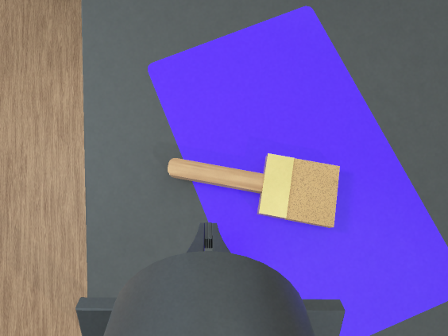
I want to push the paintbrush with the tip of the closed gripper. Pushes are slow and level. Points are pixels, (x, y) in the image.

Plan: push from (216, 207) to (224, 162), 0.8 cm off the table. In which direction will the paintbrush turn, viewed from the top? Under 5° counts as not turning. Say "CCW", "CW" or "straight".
CW
